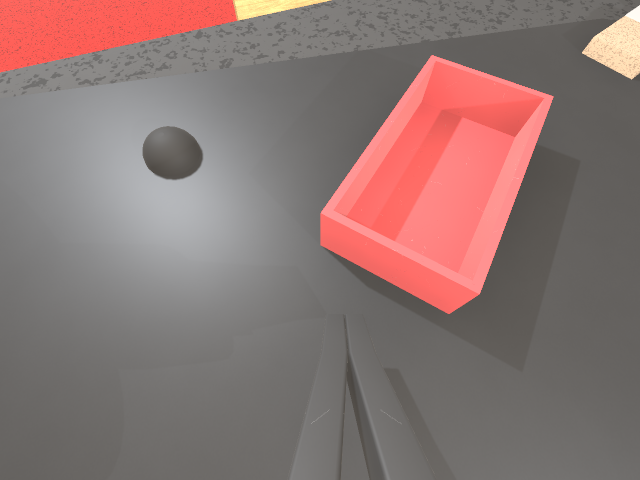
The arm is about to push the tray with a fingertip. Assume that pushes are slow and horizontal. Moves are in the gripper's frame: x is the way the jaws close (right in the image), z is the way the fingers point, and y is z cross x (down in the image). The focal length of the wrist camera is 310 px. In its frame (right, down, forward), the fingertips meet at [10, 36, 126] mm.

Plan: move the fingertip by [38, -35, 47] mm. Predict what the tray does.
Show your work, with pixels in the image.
The push goes from [343, 328] to [417, 207].
In the image, it goes mostly up.
The center of mass is at [436, 174]. Projected to the push's height, it's at [440, 167].
The push's line passes through the center of mass.
Pushing up, through the center of mass, slides it with almost no turn.
Answer: It slides along with almost no turn.
